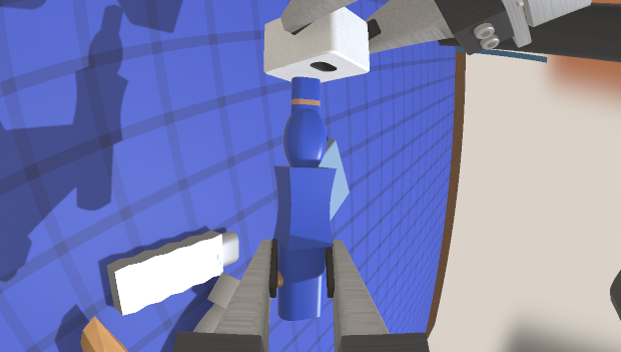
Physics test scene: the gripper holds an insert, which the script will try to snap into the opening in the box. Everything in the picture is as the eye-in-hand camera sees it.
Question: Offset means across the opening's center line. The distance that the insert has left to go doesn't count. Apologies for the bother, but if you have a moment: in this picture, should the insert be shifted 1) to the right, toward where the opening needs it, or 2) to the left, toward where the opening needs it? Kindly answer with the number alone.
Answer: 1
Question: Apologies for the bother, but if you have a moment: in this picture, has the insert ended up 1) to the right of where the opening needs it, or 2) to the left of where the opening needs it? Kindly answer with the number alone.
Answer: 2
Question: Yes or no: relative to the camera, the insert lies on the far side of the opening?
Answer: No
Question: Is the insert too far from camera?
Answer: No
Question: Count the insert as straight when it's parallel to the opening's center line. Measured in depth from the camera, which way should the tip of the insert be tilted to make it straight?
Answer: Away from the camera
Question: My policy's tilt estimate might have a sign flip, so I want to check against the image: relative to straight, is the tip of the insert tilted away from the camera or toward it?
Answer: The tip is tilted toward the camera.
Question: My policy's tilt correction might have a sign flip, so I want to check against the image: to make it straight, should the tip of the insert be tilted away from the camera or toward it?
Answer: The tip should be tilted away from the camera.
